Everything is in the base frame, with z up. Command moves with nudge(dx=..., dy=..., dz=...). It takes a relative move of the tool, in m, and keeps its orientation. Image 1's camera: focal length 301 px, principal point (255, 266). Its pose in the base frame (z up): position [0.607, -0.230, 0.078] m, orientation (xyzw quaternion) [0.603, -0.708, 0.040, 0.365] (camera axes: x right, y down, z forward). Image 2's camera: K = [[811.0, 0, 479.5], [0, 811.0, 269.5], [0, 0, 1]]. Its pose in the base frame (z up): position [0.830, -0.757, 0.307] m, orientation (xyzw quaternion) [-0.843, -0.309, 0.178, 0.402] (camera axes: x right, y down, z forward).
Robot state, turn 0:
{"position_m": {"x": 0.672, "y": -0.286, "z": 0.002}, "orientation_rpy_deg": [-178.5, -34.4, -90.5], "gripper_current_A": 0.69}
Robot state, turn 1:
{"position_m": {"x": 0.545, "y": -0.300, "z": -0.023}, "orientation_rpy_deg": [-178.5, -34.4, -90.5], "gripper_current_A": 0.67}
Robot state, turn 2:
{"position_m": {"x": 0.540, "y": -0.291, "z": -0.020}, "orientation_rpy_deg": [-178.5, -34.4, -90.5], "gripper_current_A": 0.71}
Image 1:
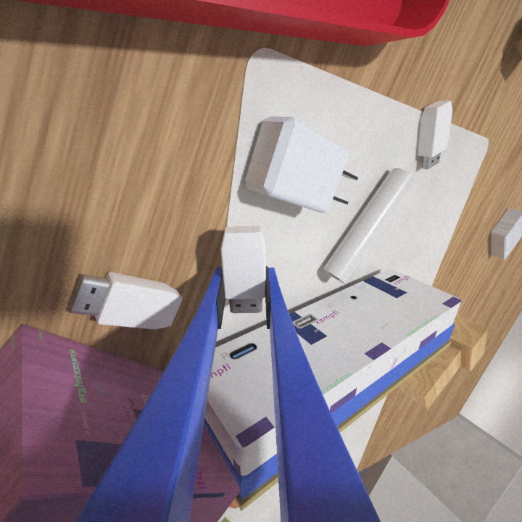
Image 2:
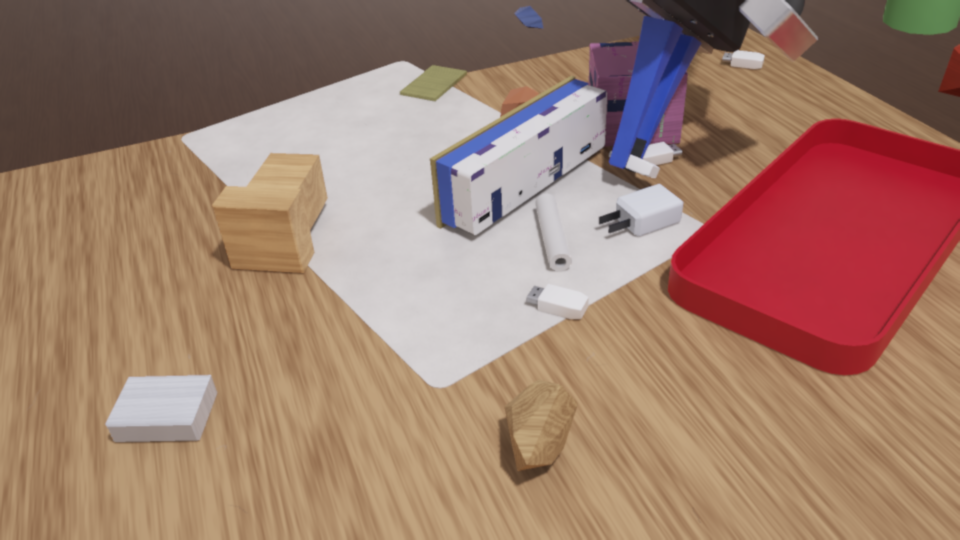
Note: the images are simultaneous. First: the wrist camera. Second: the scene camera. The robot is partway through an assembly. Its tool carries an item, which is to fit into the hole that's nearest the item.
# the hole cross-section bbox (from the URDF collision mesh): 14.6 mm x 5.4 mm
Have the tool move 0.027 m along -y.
nudge(dx=0.000, dy=-0.027, dz=0.000)
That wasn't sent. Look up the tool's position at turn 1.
{"x": 0.545, "y": -0.300, "z": -0.023}
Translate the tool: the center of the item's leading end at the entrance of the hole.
nudge(dx=-0.026, dy=0.000, dz=-0.003)
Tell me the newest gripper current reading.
0.71 A
